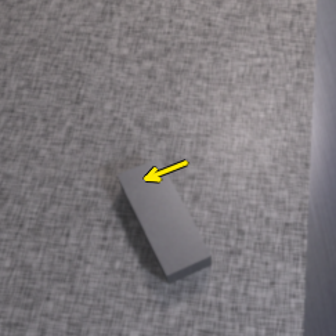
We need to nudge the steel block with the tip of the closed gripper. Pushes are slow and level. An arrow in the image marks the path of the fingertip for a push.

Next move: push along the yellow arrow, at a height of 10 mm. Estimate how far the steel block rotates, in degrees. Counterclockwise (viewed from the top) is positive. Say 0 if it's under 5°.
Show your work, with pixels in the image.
The push goes from (185, 162) to (146, 178).
In the image, it goes mostly left.
The center of mass is at (163, 219).
The push's line passes above the center of mass.
Pushing left, above the center of mass, turns it counterclockwise.
Answer: 27
